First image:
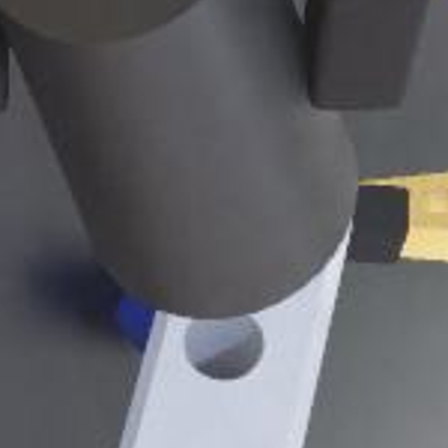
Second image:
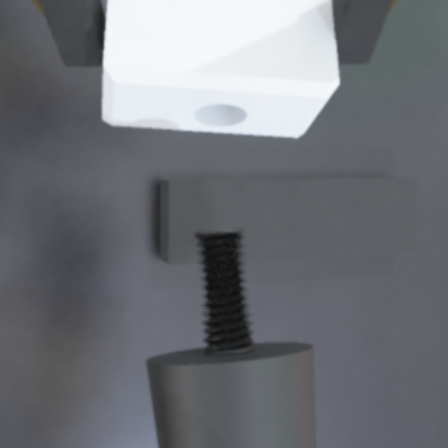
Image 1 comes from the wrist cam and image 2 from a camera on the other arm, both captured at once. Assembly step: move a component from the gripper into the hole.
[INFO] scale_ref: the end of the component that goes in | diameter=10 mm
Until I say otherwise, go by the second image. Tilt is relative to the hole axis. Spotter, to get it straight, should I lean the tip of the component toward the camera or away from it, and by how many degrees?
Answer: Away from the camera, 11°

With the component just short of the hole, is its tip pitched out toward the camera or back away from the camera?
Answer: Out toward the camera

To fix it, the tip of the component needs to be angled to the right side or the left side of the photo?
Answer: It needs to be angled to the right side.

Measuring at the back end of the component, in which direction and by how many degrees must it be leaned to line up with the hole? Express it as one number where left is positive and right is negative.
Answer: +5°

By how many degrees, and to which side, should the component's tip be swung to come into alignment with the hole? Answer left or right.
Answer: 5 degrees, right

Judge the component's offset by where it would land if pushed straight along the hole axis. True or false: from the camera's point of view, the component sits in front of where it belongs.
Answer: True

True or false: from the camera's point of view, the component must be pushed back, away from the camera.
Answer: True
